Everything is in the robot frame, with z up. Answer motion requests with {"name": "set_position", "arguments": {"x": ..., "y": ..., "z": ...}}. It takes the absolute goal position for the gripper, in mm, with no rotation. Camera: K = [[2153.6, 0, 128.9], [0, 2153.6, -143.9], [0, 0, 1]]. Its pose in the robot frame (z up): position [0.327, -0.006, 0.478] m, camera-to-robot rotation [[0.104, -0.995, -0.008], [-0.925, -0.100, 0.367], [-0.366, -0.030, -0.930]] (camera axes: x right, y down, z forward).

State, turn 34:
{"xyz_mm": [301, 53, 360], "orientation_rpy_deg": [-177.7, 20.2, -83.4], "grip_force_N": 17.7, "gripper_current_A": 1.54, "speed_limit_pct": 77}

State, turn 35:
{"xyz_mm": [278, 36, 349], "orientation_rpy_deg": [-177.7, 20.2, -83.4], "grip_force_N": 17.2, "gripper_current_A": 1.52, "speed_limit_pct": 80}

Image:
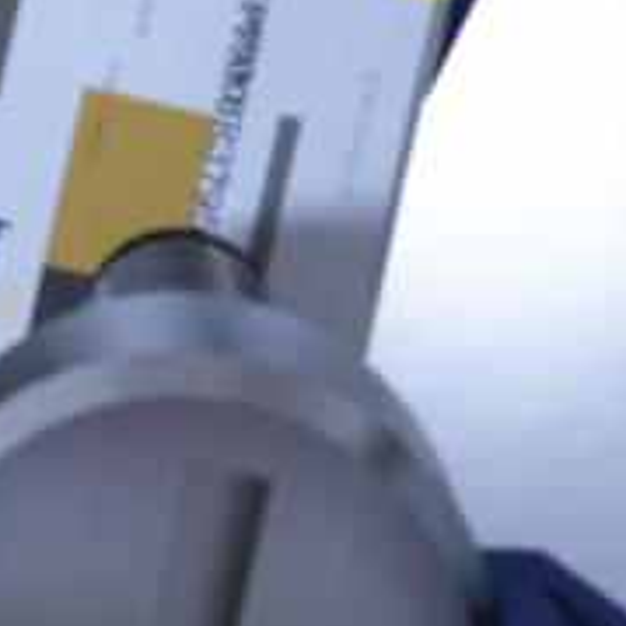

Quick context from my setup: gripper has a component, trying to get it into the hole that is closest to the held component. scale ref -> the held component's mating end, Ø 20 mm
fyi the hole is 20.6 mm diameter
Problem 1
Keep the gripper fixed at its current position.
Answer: {"name": "set_position", "arguments": {"x": 278, "y": 36, "z": 349}}
